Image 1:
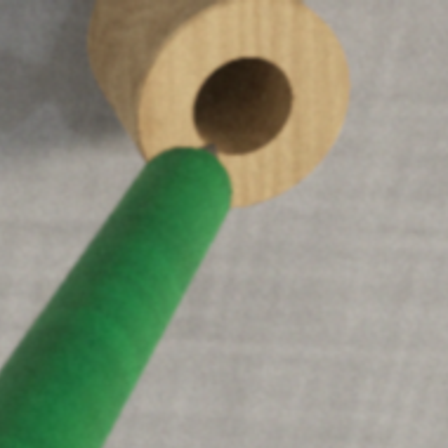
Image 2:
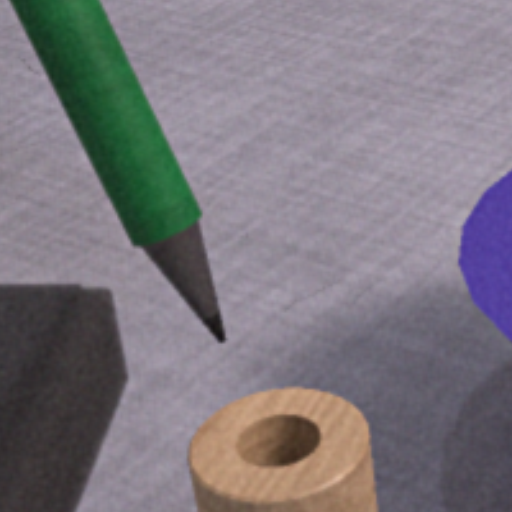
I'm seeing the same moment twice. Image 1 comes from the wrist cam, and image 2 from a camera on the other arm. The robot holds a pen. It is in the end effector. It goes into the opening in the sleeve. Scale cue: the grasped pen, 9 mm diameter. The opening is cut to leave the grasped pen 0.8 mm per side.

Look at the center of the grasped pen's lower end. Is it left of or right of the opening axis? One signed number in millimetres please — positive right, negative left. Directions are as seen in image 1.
-6

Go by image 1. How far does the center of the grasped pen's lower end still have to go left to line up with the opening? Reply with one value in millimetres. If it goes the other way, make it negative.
-6

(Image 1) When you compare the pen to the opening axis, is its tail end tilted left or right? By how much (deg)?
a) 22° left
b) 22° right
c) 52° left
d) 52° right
a

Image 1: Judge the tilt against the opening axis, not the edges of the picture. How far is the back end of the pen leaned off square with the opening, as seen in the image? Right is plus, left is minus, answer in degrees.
-22°

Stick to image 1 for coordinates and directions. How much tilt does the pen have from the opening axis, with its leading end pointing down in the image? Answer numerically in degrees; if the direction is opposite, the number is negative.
1
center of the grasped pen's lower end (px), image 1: (211, 147)
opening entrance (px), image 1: (242, 106)
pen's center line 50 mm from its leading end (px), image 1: (103, 322)
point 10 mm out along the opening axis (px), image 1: (265, 135)
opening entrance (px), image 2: (278, 440)
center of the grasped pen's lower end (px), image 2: (223, 341)
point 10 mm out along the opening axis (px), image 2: (269, 376)
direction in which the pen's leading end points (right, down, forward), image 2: [0.35, 0.88, 0.32]
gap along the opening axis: 13 mm
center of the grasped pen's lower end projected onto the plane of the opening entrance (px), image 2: (237, 428)
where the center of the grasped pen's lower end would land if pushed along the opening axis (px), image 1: (183, 108)
